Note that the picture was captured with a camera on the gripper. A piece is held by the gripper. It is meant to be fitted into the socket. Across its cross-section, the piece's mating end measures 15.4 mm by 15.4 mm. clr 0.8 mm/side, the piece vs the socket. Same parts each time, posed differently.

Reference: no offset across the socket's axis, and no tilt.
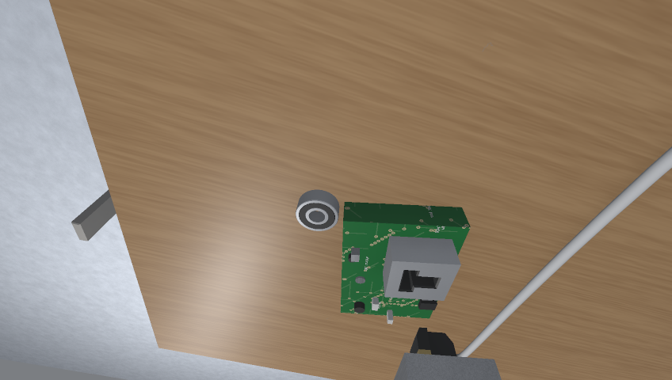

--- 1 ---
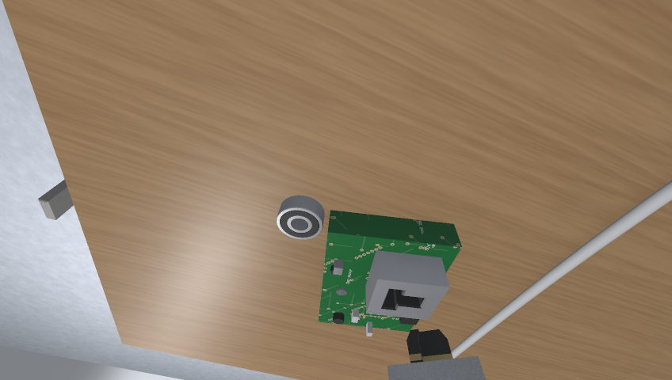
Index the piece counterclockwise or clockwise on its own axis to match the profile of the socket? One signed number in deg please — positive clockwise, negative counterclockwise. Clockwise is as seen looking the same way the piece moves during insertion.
+24
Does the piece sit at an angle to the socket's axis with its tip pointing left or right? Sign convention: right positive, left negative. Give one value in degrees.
-4
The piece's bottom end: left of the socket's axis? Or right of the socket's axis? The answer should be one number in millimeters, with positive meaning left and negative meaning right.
-7

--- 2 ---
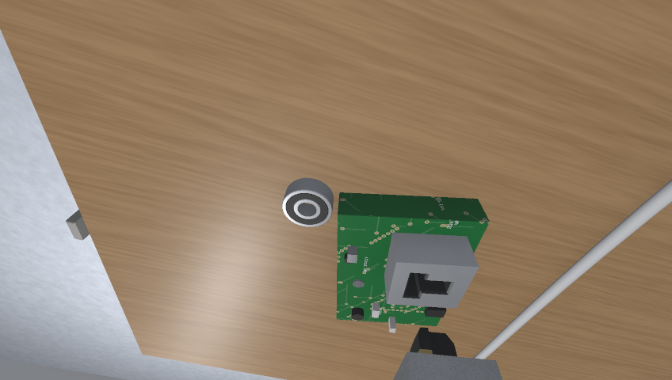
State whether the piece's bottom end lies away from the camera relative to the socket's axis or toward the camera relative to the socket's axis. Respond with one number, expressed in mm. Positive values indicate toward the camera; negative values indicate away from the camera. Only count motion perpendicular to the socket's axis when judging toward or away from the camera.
-17
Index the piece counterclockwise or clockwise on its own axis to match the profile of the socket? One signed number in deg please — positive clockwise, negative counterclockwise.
-2
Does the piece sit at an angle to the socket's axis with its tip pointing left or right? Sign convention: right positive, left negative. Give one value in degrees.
0
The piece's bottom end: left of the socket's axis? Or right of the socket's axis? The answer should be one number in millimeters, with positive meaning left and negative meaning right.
+3
